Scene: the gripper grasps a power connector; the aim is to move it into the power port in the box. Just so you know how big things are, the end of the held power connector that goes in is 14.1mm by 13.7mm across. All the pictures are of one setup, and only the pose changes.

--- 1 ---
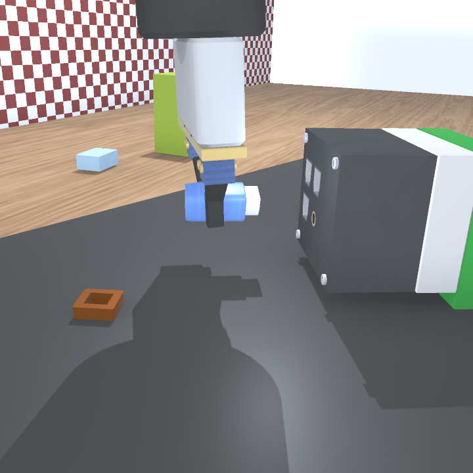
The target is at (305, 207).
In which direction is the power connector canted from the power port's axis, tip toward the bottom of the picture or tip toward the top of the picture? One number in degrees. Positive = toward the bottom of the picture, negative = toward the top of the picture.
-1

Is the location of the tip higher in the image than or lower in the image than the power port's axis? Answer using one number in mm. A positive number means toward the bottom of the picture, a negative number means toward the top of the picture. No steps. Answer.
-3.4
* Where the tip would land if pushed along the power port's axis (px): (306, 201)

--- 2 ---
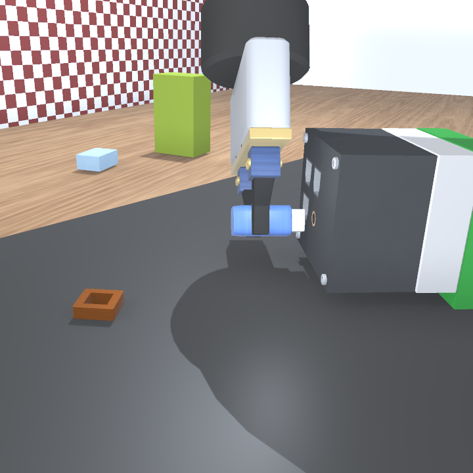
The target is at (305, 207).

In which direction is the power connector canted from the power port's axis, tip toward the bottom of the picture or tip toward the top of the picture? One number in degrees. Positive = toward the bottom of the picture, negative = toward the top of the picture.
0

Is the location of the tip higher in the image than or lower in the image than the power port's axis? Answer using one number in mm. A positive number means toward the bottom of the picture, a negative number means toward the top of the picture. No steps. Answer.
9.0
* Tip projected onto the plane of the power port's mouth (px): (304, 221)

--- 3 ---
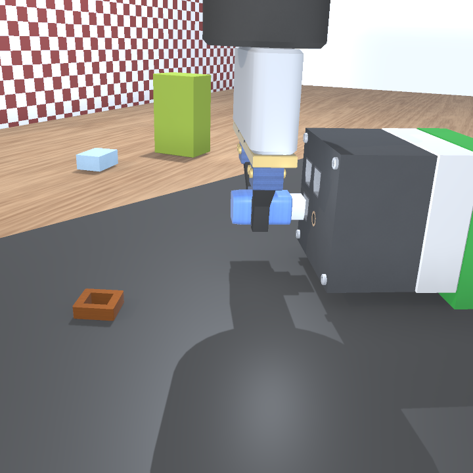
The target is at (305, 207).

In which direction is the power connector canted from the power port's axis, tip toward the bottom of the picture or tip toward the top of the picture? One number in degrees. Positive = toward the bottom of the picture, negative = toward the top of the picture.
0

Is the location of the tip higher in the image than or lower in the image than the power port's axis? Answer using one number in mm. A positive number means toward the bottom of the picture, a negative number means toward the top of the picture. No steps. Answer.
0.0
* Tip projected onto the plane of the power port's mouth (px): (305, 207)

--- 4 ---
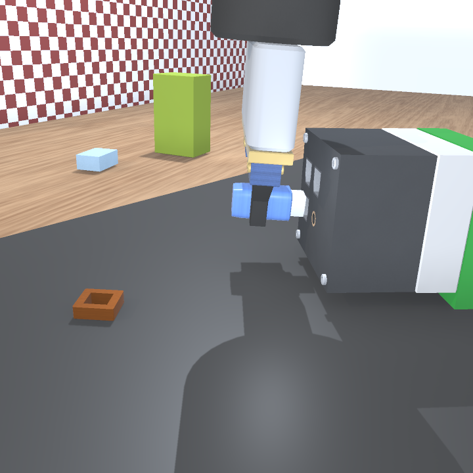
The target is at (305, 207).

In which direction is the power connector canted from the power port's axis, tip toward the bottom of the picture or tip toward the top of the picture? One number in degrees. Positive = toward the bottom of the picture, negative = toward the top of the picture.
4

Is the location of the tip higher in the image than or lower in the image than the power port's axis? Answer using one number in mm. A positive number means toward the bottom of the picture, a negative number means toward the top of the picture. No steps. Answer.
-1.9
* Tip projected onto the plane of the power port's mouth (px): (305, 204)

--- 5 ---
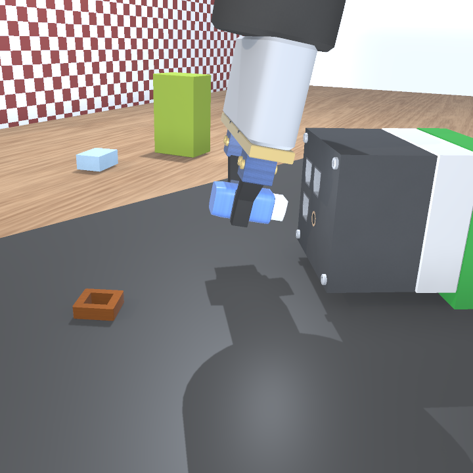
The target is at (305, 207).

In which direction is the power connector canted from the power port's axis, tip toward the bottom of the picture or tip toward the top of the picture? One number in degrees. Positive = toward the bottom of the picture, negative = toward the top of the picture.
8

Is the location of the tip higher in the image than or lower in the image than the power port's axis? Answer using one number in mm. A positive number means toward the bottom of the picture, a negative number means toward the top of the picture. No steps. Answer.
1.0
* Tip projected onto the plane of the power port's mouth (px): (306, 208)

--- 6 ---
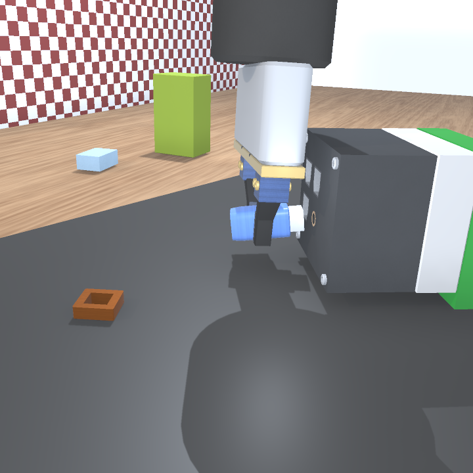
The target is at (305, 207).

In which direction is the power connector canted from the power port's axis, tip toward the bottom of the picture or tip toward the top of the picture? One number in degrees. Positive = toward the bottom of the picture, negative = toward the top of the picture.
-5

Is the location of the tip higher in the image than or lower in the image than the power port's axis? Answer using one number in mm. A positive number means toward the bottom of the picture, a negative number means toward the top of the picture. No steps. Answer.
7.1
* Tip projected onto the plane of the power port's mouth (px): (306, 218)

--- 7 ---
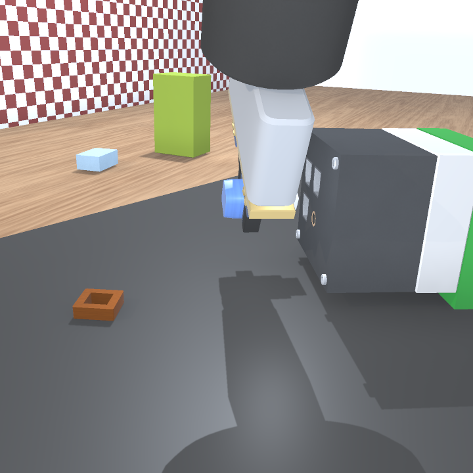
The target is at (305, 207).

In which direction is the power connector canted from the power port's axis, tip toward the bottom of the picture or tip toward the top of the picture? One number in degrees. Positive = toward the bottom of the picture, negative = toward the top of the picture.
0

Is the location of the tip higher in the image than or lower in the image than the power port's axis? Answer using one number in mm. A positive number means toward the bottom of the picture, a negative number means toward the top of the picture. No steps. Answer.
-5.0
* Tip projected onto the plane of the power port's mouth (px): (306, 199)

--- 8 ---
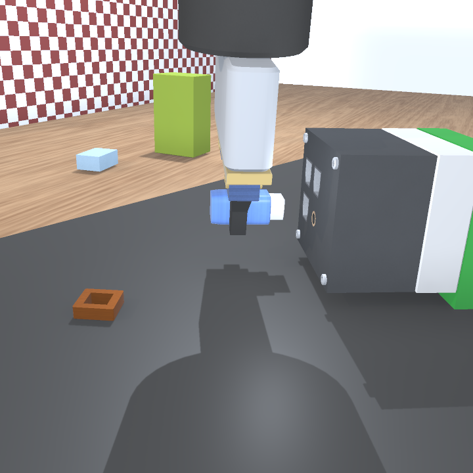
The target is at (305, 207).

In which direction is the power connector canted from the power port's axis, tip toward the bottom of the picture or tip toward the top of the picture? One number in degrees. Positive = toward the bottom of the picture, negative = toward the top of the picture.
0

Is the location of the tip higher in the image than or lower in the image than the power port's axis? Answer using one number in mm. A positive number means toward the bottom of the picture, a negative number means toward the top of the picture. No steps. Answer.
-0.1
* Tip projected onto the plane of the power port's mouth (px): (305, 206)
